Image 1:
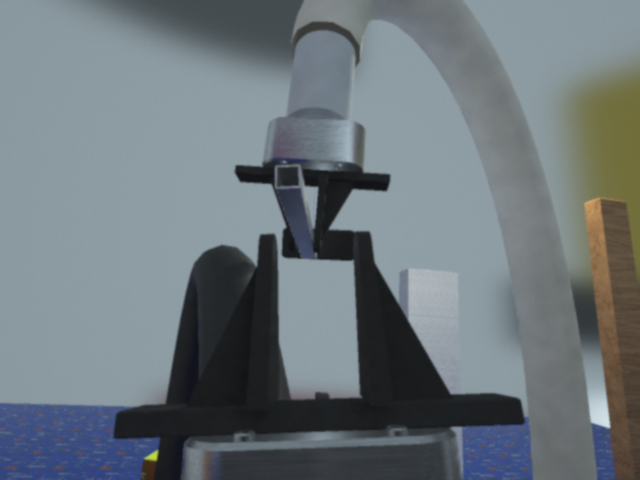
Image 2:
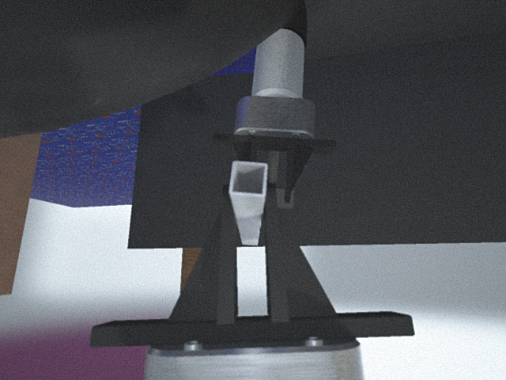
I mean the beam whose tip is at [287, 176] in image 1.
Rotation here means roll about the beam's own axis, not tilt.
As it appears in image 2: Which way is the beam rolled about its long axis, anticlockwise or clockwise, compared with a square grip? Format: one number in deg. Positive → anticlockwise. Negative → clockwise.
-7
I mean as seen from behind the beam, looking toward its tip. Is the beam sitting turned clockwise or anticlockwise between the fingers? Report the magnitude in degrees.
clockwise, 7 deg
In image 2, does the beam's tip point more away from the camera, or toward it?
away
